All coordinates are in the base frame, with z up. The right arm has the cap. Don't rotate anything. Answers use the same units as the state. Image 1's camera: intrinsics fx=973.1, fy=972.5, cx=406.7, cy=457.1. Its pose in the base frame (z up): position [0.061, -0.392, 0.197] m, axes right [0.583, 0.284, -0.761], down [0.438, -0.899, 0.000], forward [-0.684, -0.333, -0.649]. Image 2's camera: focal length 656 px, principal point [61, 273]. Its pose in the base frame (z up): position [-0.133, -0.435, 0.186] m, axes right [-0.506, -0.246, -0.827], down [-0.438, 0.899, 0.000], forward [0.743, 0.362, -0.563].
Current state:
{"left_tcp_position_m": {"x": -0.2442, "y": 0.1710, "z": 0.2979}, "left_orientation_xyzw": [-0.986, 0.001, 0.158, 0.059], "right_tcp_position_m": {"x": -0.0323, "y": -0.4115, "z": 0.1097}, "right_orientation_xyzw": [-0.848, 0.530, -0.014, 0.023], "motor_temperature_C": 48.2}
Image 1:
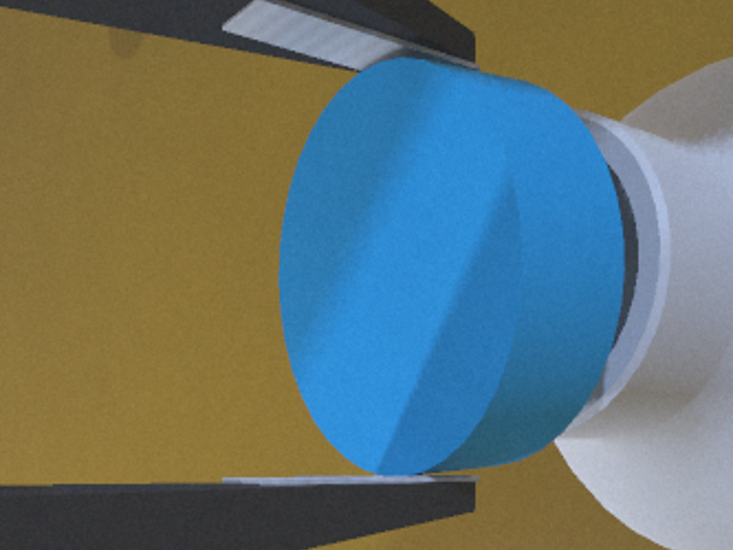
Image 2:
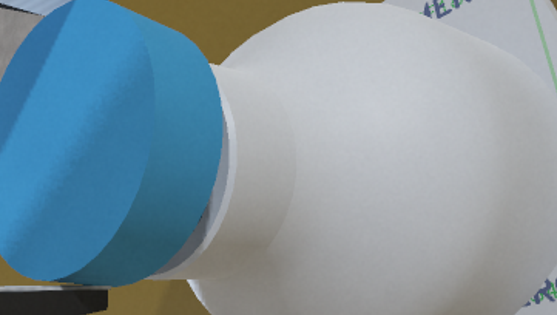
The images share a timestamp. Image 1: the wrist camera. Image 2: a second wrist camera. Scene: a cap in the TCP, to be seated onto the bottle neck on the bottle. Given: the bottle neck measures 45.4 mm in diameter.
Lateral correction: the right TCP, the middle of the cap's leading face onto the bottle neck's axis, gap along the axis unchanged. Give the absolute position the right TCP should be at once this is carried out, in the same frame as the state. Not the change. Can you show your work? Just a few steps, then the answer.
Now at {"x": -0.0323, "y": -0.4115, "z": 0.1097}
Move by {"x": 0.0006, "y": 0.0017, "z": 0.0000}
x: -0.0323 + 0.0006 = -0.0317
y: -0.4115 + 0.0017 = -0.4098
z: 0.1097 + 0.0000 = 0.1097
=> {"x": -0.0317, "y": -0.4098, "z": 0.1097}
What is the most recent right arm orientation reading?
[-0.848, 0.530, -0.014, 0.023]
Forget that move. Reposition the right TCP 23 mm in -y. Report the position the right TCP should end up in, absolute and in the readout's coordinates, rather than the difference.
{"x": -0.0323, "y": -0.4345, "z": 0.1097}
